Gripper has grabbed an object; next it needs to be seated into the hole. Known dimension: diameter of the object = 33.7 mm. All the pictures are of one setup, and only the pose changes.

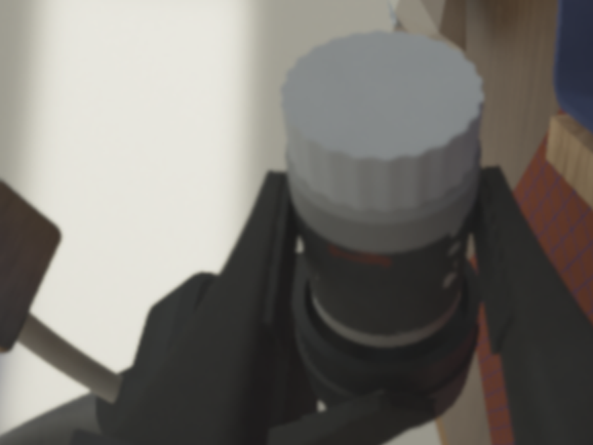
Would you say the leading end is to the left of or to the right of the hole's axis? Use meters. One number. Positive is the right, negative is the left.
0.0000
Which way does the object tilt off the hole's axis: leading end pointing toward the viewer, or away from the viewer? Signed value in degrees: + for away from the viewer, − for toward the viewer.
0.0
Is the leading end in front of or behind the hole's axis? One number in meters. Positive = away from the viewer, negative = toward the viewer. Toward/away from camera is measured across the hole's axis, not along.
0.0000
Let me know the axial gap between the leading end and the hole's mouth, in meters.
0.0025 m

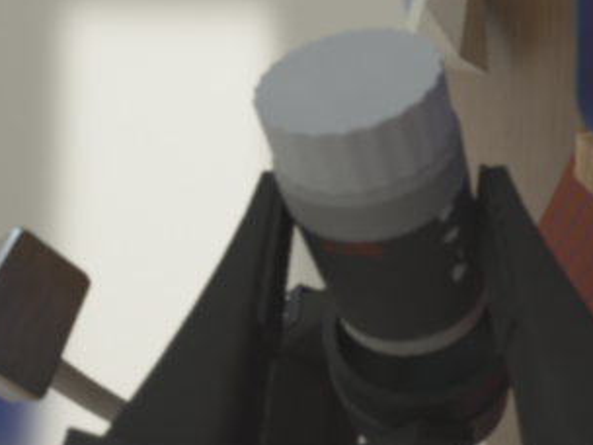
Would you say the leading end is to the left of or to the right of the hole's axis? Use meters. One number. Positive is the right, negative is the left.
-0.0002
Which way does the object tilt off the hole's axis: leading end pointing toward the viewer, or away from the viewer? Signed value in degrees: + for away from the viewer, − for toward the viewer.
-4.2
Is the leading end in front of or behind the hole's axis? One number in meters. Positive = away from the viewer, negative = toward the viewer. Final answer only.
0.0032
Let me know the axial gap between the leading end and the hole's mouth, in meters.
0.0074 m

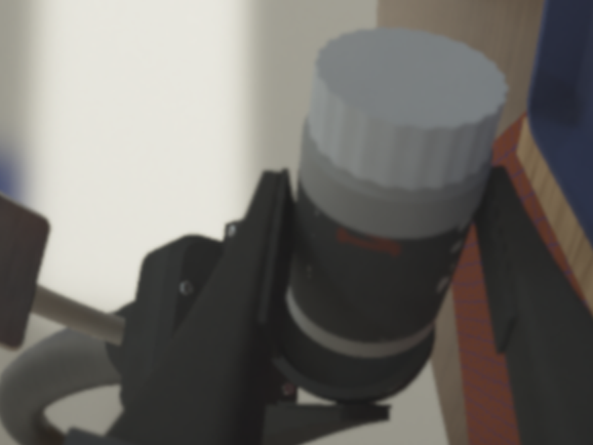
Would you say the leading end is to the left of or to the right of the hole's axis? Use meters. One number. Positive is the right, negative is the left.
0.0047
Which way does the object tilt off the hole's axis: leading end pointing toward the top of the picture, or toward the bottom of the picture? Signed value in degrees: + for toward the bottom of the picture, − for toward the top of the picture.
24.5
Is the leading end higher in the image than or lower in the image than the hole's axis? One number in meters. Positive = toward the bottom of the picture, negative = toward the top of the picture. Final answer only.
-0.0014
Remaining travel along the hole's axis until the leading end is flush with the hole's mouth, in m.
Can't tell exactly when looking along the axis: about 0.0140 to 0.0310 m. A side view would help.

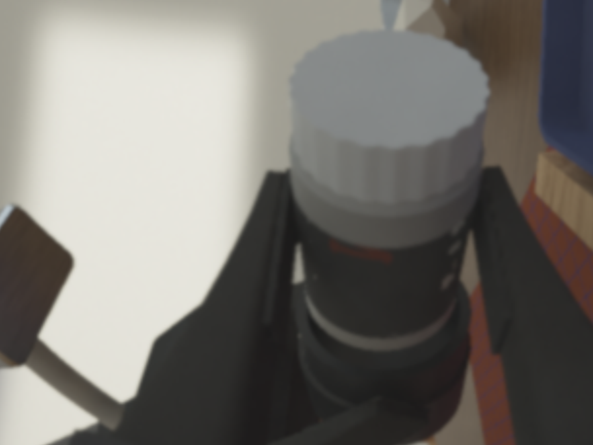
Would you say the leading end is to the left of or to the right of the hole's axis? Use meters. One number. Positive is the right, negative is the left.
-0.0005
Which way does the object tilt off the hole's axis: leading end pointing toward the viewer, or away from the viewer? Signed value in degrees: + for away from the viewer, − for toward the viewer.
3.8
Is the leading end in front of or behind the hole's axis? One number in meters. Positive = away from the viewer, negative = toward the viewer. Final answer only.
-0.0053
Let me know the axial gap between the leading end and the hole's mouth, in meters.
0.0147 m

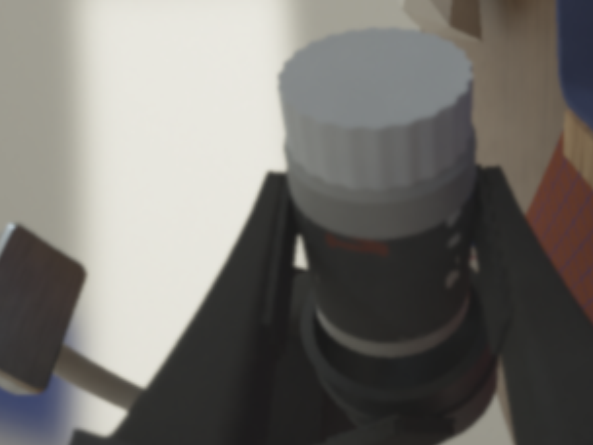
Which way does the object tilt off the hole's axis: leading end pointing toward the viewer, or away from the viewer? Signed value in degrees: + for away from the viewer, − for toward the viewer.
-7.8
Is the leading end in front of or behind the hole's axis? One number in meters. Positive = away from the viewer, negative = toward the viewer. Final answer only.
0.0022
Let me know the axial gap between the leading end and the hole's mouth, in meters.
0.0041 m

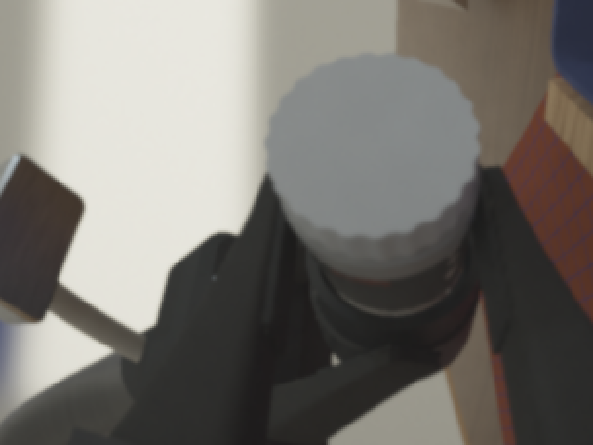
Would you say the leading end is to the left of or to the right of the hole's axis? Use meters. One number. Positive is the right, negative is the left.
0.0000
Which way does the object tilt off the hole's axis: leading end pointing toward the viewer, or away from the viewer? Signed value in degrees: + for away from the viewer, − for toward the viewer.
12.0
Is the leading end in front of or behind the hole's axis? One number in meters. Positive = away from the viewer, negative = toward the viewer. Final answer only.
-0.0024
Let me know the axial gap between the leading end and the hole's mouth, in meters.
0.0044 m

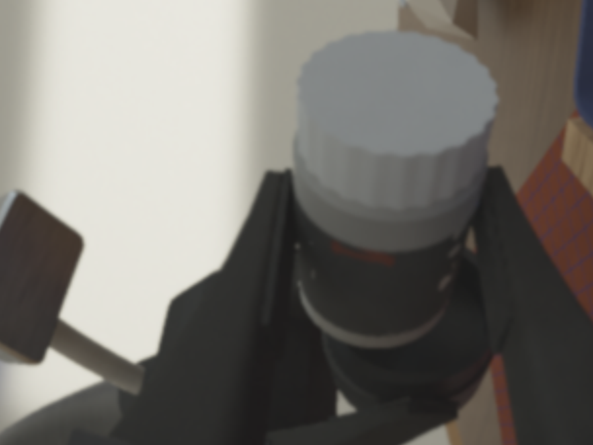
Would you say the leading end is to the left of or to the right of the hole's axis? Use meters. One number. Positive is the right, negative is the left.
-0.0089
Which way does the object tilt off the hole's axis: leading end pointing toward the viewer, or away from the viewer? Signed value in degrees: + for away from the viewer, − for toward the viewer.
-5.1
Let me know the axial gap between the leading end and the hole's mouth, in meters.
0.0090 m

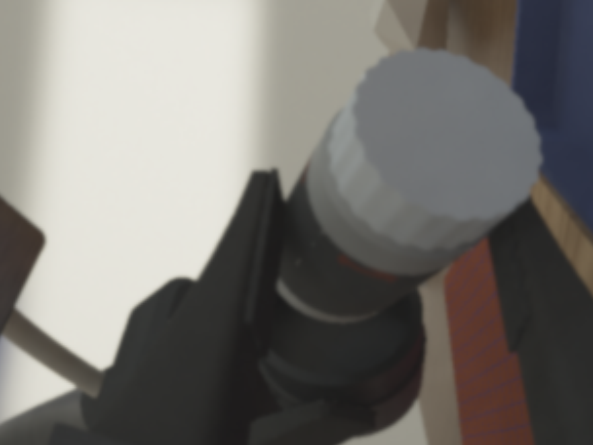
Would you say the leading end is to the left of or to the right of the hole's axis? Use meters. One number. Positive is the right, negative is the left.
0.0019
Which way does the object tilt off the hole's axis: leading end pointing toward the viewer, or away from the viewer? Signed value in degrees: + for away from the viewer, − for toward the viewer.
16.4
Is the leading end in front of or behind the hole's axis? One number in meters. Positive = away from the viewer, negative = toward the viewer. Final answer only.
0.0063
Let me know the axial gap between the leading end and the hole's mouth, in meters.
0.0151 m
